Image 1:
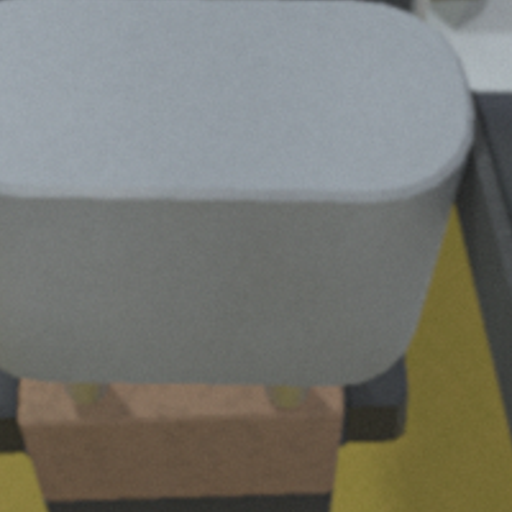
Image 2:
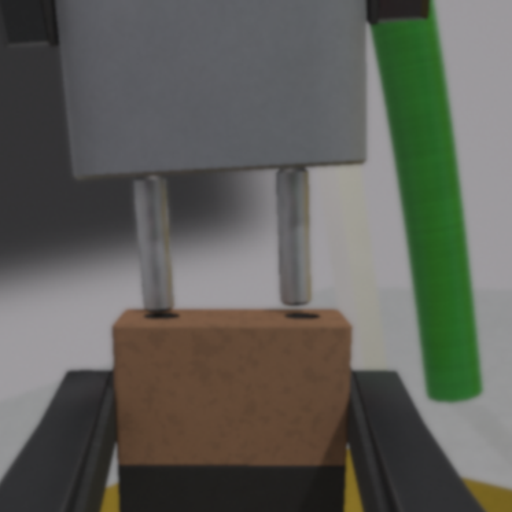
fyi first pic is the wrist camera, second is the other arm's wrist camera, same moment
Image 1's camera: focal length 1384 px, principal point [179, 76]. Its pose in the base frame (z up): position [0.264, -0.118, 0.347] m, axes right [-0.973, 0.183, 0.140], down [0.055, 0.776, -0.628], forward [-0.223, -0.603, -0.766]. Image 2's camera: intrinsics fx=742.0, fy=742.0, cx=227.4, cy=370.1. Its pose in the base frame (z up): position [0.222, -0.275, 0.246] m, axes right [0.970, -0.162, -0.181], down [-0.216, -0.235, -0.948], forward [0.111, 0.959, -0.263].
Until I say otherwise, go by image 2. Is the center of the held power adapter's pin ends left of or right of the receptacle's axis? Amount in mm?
1 mm left
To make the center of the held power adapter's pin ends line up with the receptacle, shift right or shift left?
Right
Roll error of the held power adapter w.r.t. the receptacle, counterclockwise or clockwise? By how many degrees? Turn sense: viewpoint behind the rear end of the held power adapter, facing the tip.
1.5 degrees clockwise
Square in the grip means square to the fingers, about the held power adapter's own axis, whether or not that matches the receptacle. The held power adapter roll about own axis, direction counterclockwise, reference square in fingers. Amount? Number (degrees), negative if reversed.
+1.2
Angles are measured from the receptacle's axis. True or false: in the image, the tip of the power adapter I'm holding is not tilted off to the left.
True
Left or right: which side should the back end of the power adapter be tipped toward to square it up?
Right
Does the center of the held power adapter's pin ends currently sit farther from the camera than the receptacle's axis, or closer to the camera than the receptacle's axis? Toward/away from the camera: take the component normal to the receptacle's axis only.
Farther
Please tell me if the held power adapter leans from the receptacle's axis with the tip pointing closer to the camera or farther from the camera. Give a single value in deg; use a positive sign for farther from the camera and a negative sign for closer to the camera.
+0.6
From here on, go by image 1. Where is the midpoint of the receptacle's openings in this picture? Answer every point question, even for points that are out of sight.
[179, 361]
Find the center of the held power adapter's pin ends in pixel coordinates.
[186, 387]
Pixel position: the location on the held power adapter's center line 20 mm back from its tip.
[189, 279]
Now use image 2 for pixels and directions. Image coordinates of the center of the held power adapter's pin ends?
[227, 306]
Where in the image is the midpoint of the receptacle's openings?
[232, 316]
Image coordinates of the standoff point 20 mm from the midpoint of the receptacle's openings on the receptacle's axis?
[232, 162]
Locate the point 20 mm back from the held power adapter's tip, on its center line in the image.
[219, 157]
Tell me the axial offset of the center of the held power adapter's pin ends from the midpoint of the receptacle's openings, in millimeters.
1
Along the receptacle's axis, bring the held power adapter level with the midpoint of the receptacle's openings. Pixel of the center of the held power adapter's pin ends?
[227, 312]
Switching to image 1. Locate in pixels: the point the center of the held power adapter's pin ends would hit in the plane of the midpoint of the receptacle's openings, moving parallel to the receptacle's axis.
[186, 390]
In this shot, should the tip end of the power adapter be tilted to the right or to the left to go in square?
It should be tilted to the right.
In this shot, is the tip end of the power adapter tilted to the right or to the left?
It's tilted to the left.
